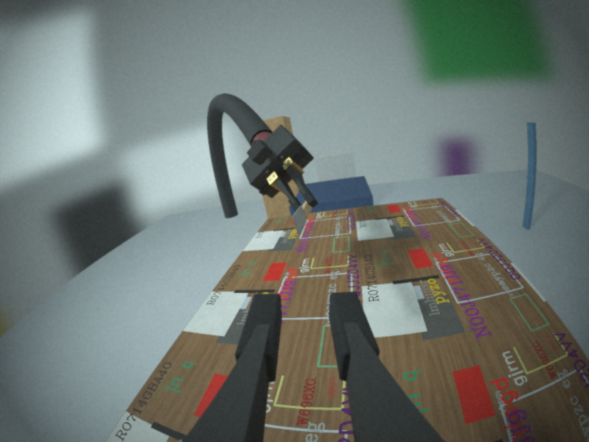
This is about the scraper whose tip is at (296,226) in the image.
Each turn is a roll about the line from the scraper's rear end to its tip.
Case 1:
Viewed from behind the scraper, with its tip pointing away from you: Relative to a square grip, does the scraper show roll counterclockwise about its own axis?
yes
